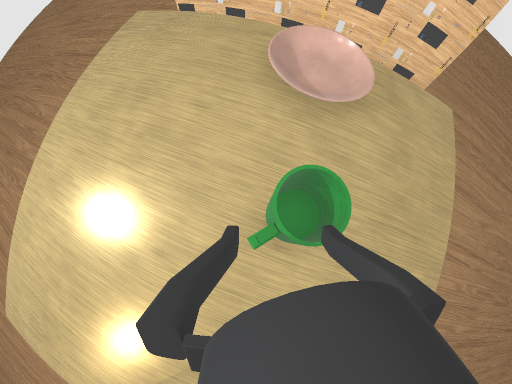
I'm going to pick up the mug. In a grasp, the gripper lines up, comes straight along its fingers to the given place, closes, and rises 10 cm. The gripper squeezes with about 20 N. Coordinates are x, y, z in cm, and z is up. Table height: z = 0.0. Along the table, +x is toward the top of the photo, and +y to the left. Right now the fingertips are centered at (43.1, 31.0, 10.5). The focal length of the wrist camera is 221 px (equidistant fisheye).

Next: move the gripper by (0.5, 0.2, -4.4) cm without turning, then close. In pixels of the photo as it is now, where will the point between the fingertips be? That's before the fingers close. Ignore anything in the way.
(273, 230)

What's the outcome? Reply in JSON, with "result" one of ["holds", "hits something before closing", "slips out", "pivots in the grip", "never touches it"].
{"result": "hits something before closing"}

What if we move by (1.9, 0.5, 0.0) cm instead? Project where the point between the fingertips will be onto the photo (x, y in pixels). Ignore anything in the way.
(274, 210)

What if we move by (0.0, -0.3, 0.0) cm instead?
(285, 235)

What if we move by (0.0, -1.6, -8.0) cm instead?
(286, 235)

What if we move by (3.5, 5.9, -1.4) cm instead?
(208, 193)
